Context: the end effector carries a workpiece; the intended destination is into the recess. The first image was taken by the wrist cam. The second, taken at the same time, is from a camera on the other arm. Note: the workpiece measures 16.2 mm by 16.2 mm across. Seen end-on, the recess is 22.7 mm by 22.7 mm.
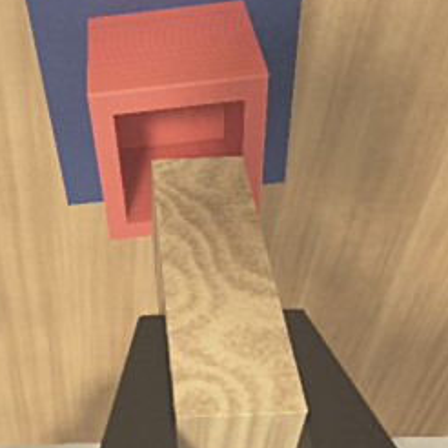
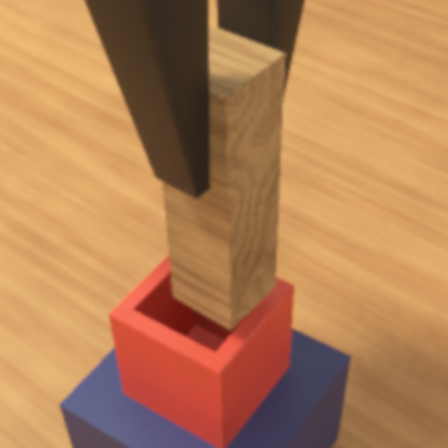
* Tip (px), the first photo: (194, 197)
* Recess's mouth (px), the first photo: (181, 166)
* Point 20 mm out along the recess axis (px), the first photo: (191, 233)
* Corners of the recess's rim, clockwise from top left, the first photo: (112, 114), (244, 99), (241, 211), (126, 223)
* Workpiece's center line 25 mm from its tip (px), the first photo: (209, 286)
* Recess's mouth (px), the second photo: (202, 298)
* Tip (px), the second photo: (224, 291)
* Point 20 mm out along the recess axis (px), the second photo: (198, 233)
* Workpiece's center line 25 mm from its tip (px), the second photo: (222, 206)
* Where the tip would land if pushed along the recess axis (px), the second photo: (224, 301)
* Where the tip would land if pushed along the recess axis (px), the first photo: (193, 187)
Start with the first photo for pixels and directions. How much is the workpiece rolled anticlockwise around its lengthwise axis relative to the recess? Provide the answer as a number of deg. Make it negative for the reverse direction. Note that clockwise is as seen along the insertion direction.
-4.3
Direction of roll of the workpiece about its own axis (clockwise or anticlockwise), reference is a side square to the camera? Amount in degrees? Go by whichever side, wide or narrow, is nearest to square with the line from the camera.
10.7° clockwise
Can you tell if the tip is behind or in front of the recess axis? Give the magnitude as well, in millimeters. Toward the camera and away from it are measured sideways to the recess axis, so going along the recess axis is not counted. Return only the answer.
4.9 mm behind
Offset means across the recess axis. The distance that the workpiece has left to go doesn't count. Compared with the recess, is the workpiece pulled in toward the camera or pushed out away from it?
Pushed out
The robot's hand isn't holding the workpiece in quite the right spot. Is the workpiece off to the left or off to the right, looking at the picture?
It's off to the right.
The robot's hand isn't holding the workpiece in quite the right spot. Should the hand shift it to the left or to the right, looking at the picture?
It should shift it to the left.
